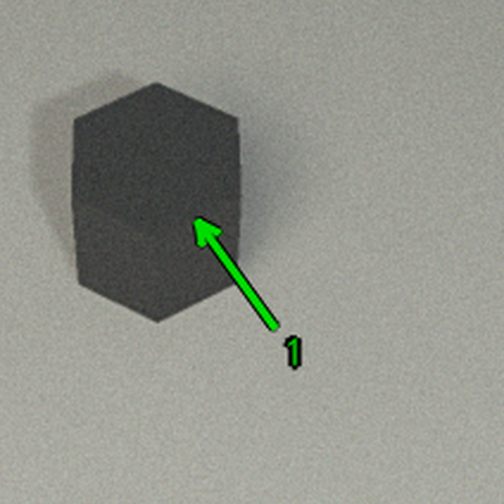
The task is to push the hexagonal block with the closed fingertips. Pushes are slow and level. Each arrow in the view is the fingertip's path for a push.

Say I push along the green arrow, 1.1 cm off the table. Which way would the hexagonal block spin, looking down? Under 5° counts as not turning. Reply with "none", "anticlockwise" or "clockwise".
anticlockwise
